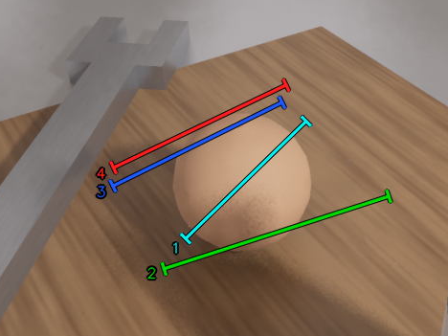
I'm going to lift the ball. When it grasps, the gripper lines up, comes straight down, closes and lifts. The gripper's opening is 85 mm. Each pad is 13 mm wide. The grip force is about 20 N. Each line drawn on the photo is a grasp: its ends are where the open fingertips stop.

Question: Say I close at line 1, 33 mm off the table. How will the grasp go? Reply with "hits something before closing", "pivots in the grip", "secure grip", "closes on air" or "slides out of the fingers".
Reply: secure grip
